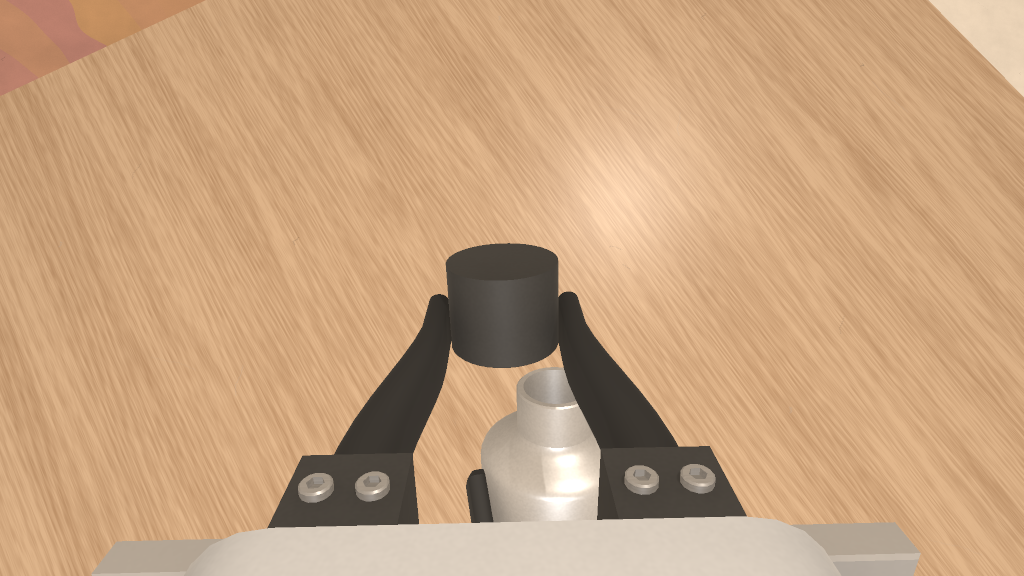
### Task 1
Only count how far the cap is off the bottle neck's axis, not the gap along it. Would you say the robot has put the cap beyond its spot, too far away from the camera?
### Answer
No

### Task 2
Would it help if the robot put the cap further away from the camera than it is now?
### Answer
Yes

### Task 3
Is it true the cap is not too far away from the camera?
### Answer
Yes

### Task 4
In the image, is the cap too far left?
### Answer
Yes

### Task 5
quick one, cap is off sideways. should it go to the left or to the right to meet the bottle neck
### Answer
to the right

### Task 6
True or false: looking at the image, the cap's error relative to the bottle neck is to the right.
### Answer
False
